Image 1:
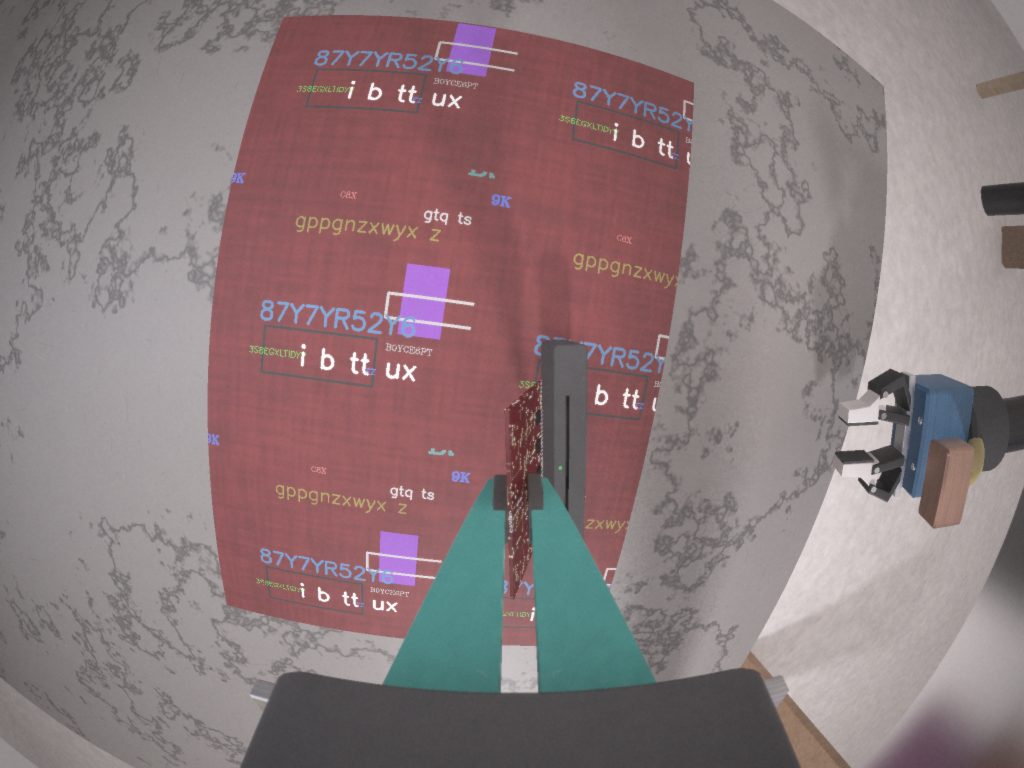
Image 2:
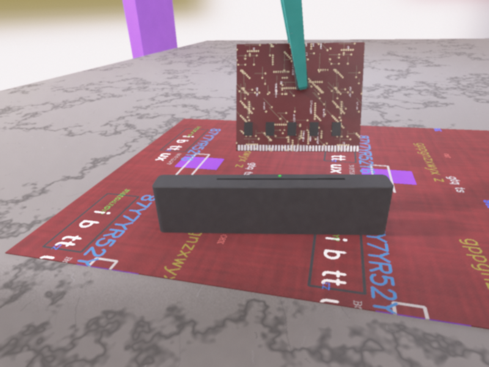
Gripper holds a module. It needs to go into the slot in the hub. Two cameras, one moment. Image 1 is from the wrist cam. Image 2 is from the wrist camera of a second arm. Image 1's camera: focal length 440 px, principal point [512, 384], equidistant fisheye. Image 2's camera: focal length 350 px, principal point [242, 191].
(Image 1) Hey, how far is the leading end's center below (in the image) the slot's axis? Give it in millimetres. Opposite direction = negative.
-10.7
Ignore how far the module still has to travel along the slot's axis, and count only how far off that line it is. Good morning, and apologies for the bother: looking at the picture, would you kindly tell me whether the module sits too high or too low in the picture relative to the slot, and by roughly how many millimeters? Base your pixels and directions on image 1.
Too high, by 10.7 mm
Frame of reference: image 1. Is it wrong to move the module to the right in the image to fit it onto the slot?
No
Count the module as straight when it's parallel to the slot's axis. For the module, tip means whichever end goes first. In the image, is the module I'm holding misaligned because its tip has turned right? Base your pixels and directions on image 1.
Yes
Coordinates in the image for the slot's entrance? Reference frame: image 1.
[567, 467]
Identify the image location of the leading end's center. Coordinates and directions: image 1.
[541, 457]
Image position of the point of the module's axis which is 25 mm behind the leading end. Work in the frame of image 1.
[531, 474]
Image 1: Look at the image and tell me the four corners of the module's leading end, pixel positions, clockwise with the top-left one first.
[538, 383], [542, 383], [542, 523], [539, 523]
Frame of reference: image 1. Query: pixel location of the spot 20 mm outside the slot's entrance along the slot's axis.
[577, 480]
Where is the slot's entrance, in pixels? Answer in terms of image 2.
[279, 178]
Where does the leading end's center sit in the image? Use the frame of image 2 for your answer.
[296, 151]
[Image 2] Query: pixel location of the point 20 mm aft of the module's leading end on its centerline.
[297, 120]
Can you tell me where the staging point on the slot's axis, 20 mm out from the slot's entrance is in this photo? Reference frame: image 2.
[280, 149]
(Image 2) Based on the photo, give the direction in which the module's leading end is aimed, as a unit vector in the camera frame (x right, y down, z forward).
[-0.01, 0.99, 0.13]
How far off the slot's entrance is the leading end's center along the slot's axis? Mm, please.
11.6 mm
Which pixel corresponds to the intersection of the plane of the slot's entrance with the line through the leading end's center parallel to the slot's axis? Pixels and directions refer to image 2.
[296, 167]
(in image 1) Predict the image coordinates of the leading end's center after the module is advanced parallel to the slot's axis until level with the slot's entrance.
[536, 450]
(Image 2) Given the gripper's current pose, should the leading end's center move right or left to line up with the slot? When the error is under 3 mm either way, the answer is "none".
left
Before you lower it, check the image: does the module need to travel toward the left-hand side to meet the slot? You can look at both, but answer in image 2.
Yes
